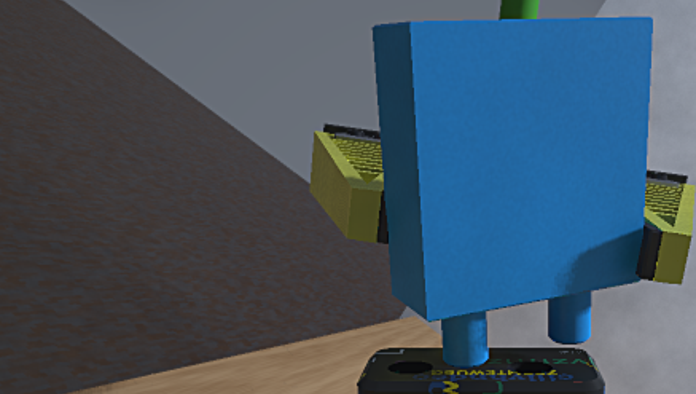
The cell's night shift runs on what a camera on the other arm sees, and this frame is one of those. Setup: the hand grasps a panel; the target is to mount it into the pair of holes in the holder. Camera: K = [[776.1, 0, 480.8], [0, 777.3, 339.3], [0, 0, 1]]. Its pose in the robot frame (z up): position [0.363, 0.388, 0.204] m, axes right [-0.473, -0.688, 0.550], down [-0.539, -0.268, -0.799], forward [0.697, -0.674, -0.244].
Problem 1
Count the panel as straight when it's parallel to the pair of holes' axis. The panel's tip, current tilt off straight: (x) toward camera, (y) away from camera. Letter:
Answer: y
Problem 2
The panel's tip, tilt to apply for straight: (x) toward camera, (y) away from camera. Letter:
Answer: x
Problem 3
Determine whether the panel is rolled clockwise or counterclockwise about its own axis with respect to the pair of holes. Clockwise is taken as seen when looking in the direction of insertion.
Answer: counterclockwise
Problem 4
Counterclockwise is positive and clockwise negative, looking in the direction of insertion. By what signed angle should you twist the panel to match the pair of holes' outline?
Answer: -26°
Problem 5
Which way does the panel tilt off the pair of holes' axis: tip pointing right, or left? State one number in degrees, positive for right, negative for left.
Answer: 2
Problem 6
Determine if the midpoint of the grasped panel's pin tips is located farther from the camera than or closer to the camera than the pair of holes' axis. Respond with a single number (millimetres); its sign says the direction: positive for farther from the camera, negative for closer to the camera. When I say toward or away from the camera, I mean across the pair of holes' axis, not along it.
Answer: 2.7
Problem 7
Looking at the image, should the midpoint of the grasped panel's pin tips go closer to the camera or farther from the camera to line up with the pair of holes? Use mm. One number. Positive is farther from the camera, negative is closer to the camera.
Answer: -2.7
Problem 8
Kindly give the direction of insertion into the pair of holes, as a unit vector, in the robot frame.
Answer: [-0.34, -0.43, -0.83]
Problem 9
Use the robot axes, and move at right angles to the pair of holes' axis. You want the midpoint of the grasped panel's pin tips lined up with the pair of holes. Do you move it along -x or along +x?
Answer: +x
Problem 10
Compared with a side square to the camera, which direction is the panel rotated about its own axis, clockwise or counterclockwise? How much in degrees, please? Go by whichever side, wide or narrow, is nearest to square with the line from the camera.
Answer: 29° counterclockwise
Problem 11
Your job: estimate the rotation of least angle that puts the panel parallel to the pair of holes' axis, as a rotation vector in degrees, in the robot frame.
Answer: [4, 3, -3]
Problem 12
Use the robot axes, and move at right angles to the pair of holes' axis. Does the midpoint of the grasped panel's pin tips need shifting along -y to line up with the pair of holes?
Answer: no
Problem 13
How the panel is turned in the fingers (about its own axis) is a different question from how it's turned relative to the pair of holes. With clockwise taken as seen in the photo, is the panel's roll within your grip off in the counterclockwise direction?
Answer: Yes
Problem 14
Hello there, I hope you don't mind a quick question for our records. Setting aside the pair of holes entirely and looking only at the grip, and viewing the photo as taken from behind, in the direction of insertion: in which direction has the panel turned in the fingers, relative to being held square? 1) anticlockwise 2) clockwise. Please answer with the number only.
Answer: 1
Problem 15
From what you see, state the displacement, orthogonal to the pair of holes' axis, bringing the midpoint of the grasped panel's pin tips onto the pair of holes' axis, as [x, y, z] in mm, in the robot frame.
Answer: [2.2, 7.6, -4.9]
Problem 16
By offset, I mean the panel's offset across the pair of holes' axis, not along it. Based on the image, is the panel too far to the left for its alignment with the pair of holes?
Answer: No
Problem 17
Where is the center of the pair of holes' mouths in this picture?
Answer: [470, 367]
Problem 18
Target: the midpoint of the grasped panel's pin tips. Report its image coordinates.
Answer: [519, 349]
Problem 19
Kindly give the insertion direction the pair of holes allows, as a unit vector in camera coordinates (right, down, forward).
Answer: [0.00, 0.97, 0.26]
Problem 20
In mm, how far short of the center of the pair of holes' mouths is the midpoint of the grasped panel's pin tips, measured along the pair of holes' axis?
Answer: 2.8 mm
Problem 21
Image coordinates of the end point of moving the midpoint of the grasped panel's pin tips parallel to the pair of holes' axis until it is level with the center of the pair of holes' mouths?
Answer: [518, 363]
